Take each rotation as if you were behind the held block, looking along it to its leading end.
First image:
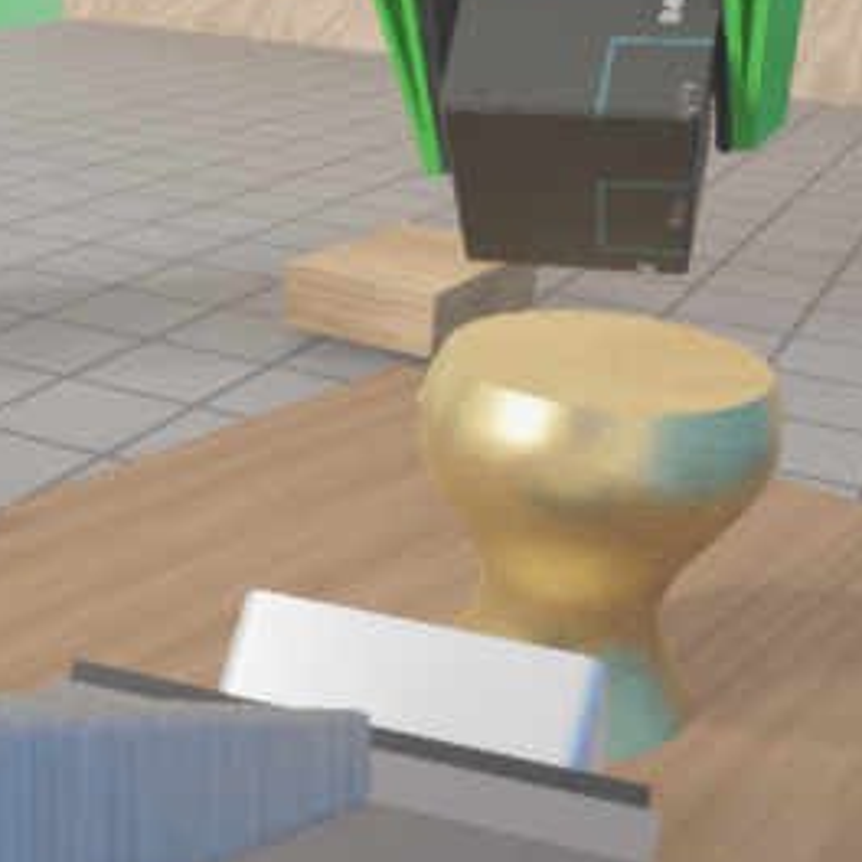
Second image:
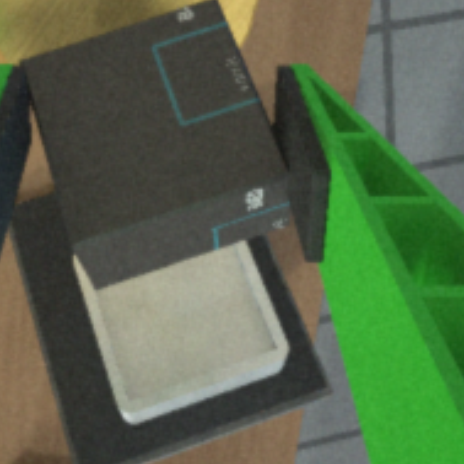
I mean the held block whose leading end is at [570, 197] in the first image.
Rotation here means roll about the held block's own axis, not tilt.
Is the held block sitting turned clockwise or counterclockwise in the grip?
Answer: counterclockwise
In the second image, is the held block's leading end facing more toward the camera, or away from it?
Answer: away
